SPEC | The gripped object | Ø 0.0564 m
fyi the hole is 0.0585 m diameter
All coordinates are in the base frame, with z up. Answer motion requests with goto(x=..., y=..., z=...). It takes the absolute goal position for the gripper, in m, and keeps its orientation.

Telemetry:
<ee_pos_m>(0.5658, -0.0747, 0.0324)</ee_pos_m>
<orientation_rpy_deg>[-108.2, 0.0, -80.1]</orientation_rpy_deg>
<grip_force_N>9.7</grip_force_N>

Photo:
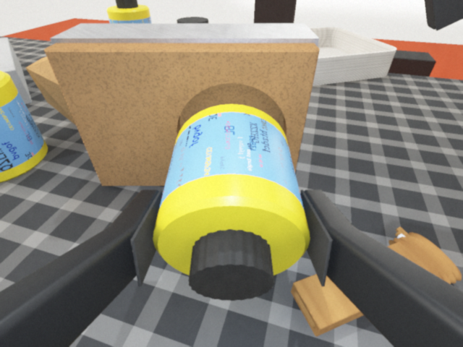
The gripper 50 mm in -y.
goto(x=0.5658, y=-0.1247, z=0.0324)
